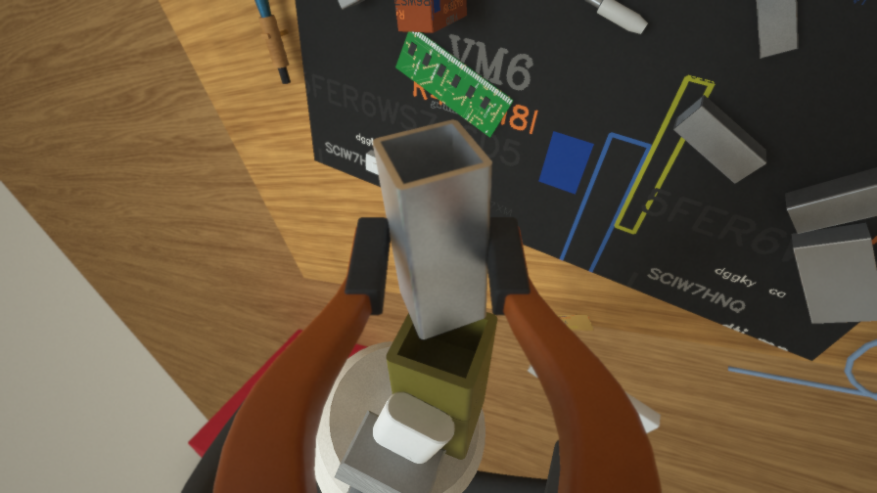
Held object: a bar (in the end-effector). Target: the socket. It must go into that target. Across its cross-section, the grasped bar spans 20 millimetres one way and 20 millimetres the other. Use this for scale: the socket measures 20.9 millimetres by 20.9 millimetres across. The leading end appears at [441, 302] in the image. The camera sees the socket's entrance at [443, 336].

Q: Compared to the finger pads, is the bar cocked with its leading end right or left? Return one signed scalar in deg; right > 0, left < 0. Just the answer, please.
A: 3
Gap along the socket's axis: 9 mm
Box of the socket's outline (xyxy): [396, 300, 487, 378]
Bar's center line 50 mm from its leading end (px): [429, 153]
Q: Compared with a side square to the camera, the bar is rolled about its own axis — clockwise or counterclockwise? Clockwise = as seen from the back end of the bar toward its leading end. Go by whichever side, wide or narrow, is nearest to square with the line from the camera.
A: Counterclockwise
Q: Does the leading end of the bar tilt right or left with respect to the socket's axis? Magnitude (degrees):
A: Right, 3°
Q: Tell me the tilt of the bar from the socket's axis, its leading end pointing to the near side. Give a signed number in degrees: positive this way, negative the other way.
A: 1
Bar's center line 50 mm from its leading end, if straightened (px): [442, 154]
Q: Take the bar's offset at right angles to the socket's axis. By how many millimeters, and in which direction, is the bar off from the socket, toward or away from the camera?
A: 6 mm away from the camera
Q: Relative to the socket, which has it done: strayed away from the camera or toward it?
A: away
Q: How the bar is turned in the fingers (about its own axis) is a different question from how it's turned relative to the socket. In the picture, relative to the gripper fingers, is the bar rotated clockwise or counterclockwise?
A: It's rotated counterclockwise.
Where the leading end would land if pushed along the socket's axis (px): [441, 320]
